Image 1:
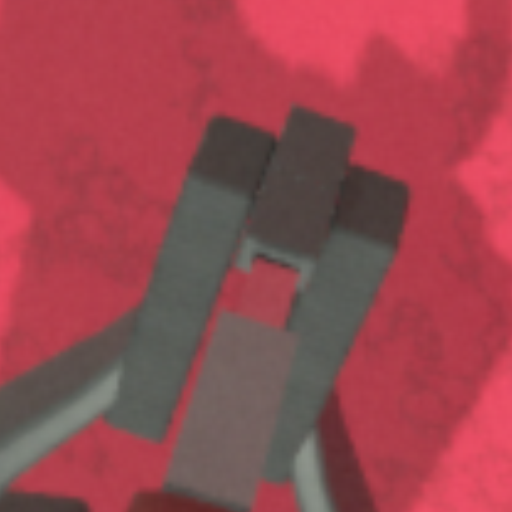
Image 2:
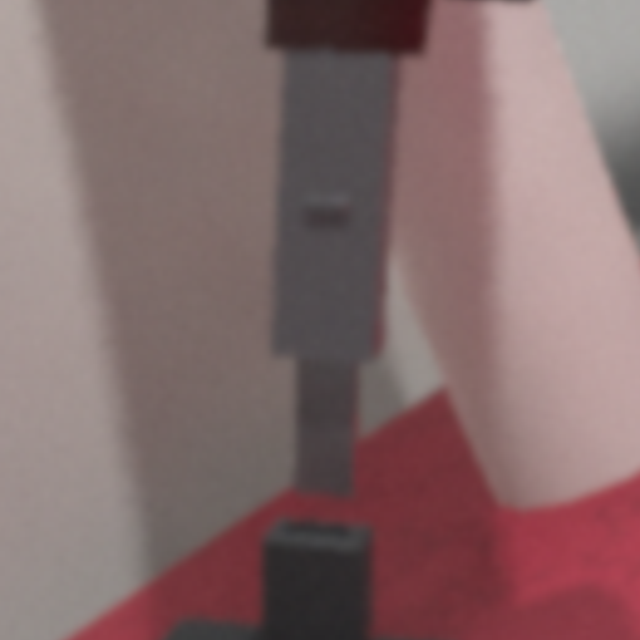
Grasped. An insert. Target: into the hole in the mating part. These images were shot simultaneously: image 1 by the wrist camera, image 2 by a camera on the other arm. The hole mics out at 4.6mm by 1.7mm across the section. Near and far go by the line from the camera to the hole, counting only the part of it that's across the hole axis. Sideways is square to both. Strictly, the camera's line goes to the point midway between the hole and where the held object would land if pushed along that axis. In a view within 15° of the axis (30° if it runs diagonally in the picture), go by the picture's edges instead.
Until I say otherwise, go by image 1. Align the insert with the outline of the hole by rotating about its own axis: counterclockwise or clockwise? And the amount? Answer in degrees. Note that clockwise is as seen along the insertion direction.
Hard to tell from this view: somewhere between 12° clockwise and 21° counterclockwise. A closer look or another angle would help.
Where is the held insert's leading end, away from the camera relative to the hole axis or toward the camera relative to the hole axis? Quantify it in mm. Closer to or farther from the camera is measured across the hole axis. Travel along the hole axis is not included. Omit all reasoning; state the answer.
1.4 mm toward
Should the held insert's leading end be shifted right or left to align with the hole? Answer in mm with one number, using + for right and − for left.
-0.2
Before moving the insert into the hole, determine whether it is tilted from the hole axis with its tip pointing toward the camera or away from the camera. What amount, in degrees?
0°
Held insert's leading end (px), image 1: (275, 271)
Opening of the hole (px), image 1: (275, 265)
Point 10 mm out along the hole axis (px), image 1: (254, 332)
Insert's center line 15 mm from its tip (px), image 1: (242, 377)
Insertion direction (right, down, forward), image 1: [0.06, -0.70, 0.71]
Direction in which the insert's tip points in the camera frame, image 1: [0.06, -0.70, 0.71]
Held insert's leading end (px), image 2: (325, 492)
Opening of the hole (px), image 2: (319, 529)
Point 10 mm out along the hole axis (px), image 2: (322, 395)
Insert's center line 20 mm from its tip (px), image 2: (334, 217)
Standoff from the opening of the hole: 2.4 mm
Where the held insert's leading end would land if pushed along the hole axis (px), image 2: (324, 523)
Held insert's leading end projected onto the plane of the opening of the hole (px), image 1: (280, 255)
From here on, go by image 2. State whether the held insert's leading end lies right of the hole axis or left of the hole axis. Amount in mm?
0.4 mm right
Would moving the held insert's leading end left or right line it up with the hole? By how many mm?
0.4 mm left
